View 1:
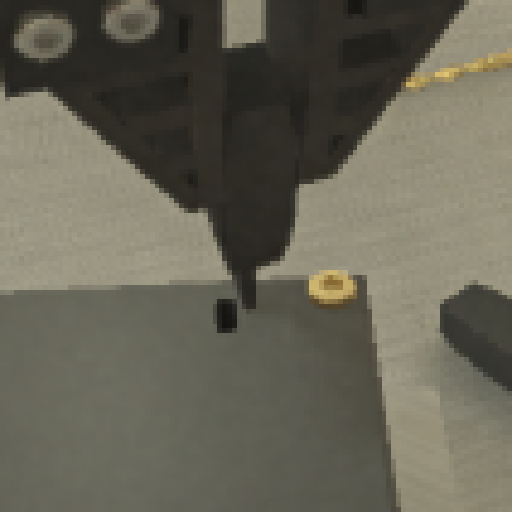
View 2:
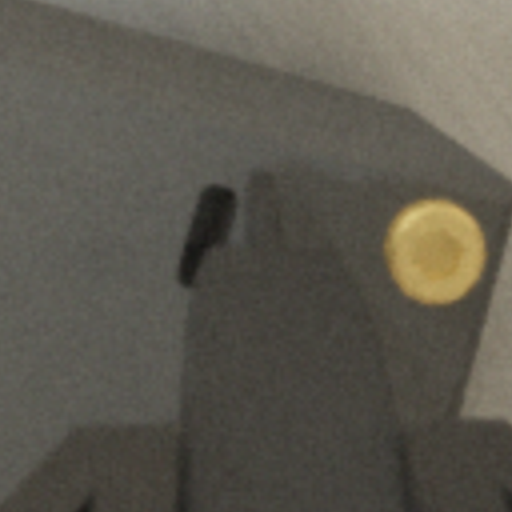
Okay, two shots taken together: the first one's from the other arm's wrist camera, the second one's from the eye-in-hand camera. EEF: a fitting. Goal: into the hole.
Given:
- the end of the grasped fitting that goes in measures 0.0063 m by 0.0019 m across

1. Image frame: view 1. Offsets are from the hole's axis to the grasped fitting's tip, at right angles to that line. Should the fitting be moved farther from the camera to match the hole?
No

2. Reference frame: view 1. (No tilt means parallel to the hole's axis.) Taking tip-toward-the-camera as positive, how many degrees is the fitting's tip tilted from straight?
-16 degrees

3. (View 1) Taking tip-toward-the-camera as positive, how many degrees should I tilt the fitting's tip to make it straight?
16 degrees

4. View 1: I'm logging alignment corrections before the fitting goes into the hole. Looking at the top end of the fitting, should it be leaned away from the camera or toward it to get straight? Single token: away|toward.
away

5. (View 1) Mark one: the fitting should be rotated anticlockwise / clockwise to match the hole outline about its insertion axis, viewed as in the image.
clockwise

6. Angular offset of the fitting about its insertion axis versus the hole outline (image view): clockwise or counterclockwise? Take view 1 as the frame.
counterclockwise

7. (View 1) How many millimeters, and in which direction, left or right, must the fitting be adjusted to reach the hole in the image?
2.8 mm, left

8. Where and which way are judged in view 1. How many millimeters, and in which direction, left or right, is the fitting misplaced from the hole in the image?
2.8 mm, right

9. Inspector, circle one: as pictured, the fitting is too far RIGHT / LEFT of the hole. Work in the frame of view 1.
Right
